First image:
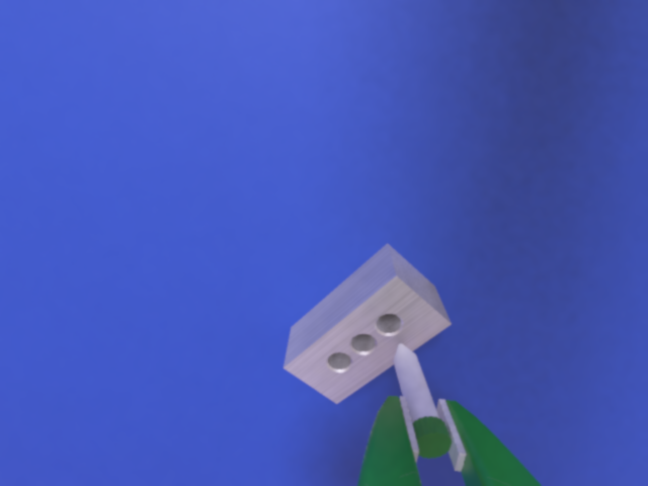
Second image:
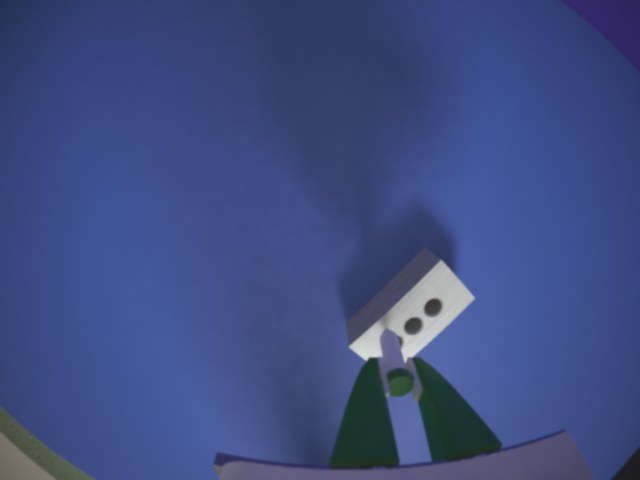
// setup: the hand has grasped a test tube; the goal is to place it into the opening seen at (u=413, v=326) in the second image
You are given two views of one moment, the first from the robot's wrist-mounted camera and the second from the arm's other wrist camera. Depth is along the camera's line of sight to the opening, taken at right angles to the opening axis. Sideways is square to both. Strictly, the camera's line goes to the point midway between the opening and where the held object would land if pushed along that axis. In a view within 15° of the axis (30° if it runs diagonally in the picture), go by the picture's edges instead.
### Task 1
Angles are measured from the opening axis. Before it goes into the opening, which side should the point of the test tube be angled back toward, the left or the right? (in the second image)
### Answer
It should be angled back toward the left.
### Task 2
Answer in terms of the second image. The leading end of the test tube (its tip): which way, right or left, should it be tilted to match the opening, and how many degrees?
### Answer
Left, 4°
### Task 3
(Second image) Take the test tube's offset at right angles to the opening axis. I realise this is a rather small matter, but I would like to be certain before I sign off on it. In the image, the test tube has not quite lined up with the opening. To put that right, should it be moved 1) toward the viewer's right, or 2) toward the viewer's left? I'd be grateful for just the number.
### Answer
1
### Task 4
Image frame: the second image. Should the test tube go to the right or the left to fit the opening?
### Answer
It should go to the right.
